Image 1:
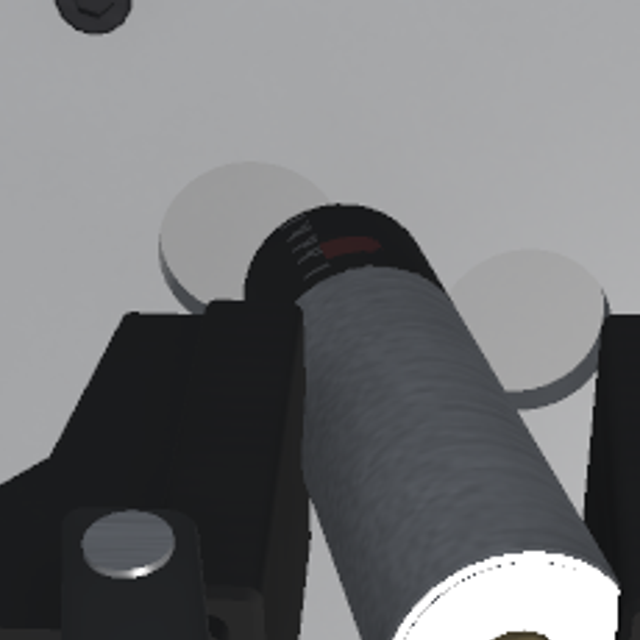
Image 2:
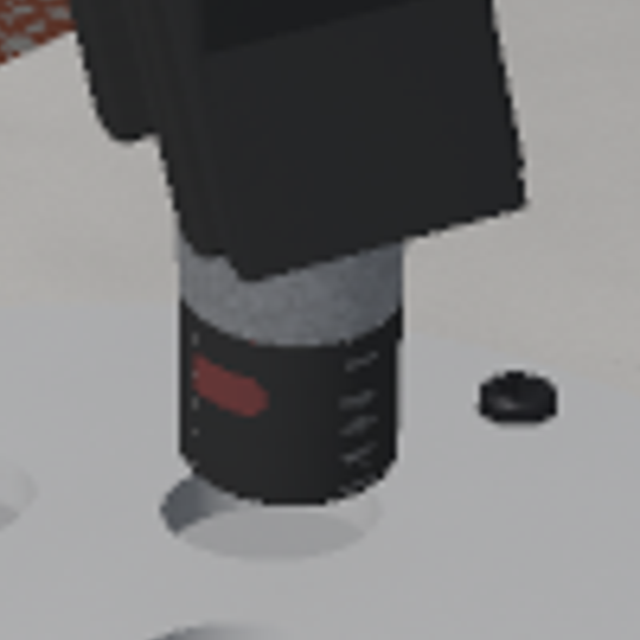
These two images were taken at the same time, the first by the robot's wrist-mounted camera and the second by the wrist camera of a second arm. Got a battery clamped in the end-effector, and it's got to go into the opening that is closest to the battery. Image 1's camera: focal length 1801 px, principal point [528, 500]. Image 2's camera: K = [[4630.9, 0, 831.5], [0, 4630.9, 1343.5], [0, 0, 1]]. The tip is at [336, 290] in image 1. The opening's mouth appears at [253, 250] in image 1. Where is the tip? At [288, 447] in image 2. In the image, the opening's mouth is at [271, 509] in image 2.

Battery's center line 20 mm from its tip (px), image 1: [392, 409]
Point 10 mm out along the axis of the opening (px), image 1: [254, 302]
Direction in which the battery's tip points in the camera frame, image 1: [-0.28, -0.50, 0.82]
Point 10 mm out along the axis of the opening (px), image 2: [268, 372]
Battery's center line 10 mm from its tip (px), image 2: [290, 316]
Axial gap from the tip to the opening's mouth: 8 mm
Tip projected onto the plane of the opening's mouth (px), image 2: [290, 551]
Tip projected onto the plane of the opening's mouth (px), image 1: [331, 252]

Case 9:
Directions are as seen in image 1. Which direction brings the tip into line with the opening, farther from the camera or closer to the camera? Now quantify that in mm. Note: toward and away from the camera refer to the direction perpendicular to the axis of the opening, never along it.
1 mm closer

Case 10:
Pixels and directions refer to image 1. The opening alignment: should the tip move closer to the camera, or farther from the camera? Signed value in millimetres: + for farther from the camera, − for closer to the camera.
-1

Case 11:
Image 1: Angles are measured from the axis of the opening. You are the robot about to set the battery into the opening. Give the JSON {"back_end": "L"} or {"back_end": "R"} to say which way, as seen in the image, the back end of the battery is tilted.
{"back_end": "R"}

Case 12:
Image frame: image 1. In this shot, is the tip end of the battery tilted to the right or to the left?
It's tilted to the left.

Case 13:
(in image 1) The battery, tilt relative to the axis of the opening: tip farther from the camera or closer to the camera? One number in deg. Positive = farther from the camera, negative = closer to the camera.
-0.4

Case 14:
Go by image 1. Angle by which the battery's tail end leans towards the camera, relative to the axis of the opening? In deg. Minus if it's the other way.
-0.4

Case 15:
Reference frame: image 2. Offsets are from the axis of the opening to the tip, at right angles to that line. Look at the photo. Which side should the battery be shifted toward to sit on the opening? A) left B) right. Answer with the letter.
A
